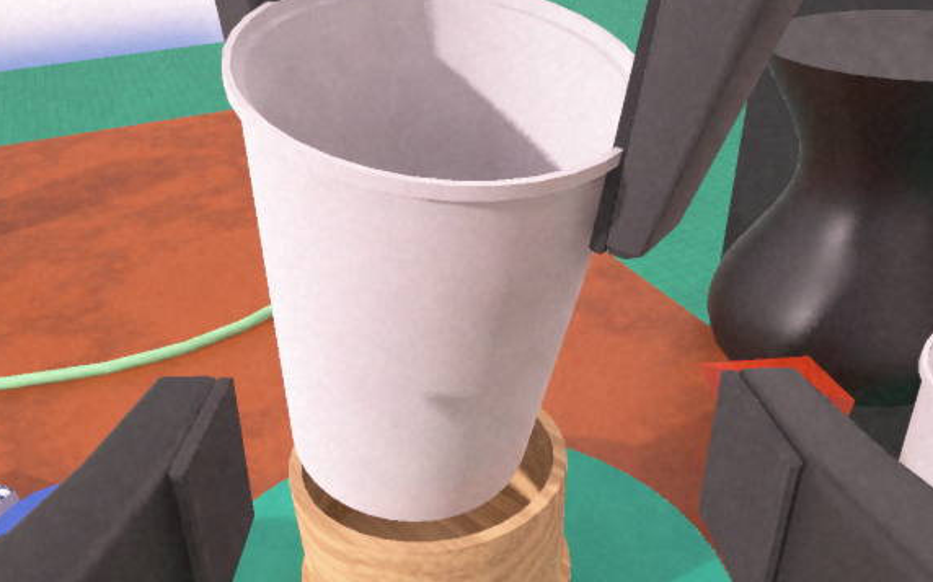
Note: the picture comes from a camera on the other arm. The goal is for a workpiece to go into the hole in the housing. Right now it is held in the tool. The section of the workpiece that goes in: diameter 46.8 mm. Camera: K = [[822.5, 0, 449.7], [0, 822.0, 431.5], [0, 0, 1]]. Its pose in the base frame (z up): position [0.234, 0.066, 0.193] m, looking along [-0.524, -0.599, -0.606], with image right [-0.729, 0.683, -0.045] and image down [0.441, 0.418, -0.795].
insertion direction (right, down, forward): [0.05, 0.79, 0.61]

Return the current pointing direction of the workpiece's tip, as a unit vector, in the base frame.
[-0.05, -0.25, -0.97]

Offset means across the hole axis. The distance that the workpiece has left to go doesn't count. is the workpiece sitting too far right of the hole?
no

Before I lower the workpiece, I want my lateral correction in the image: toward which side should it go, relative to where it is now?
The right.

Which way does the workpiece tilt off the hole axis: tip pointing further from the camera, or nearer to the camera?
further

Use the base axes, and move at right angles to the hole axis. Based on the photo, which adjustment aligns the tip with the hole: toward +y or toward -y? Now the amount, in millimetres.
+y, 3.2 mm
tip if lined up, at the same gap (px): [425, 429]

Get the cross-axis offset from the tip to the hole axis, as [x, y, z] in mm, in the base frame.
[-1.1, 3.2, 0.0]
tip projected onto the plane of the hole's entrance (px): [412, 448]
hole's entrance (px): [427, 452]

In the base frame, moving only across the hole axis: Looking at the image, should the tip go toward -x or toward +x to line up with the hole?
-x

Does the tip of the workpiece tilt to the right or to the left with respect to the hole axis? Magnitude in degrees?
left, 6.8°

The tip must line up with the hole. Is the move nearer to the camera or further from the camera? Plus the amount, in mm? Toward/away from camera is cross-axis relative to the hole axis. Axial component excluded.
nearer, 1.8 mm
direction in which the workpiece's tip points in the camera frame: [-0.09, 0.65, 0.76]
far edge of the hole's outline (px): [420, 383]
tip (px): [410, 424]
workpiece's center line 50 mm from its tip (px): [428, 215]
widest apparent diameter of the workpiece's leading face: 233 px
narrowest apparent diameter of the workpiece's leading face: 175 px
